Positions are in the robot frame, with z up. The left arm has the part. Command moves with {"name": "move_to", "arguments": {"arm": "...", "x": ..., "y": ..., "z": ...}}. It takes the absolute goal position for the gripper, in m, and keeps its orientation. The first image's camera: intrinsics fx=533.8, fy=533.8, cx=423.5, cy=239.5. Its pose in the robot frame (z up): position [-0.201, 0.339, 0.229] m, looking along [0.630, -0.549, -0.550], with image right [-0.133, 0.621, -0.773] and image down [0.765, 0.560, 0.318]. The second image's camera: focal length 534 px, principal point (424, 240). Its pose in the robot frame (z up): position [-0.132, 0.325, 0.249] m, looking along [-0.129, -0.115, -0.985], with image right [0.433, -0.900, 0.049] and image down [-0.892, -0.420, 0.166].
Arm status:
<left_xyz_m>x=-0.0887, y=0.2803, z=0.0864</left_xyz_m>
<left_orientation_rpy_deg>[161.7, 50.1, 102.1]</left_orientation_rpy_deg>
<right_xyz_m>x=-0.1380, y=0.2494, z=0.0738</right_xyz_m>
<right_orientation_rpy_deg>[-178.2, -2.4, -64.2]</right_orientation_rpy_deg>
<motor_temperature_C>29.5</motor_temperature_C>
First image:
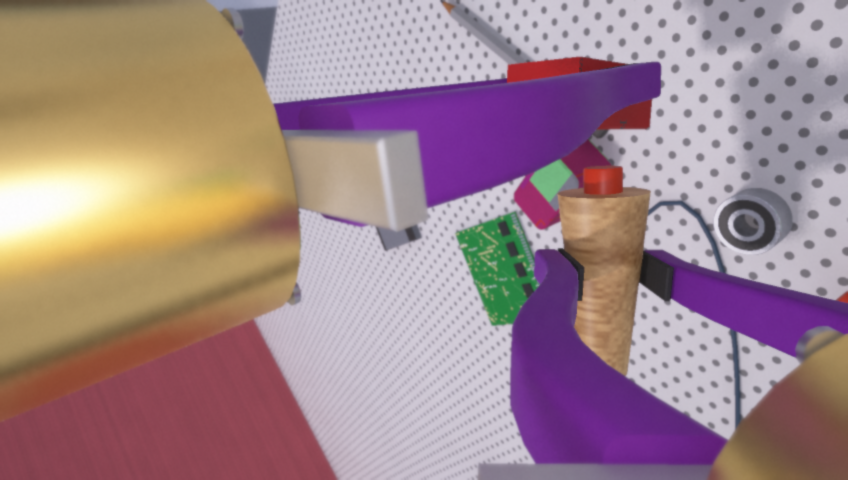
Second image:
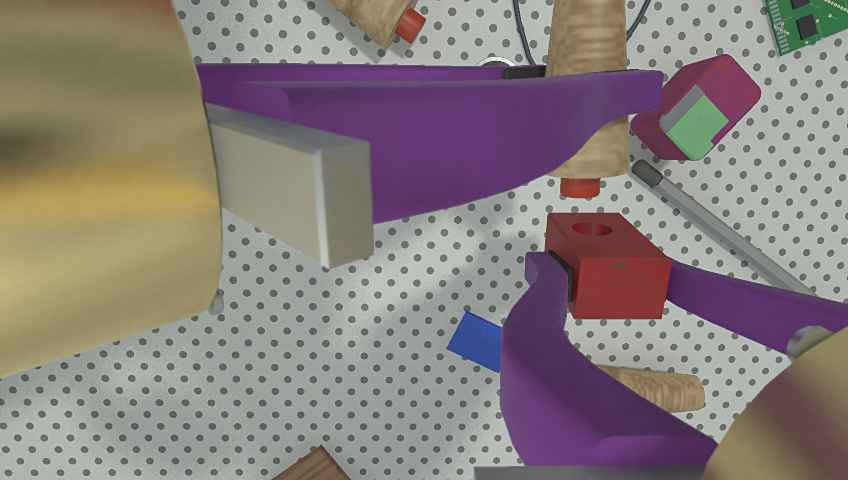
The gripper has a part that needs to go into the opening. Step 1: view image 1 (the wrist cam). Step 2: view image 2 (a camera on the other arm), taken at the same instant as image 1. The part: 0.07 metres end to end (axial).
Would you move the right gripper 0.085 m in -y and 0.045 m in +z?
{"name": "move_to", "arguments": {"arm": "right", "x": -0.1380, "y": 0.1644, "z": 0.1188}}
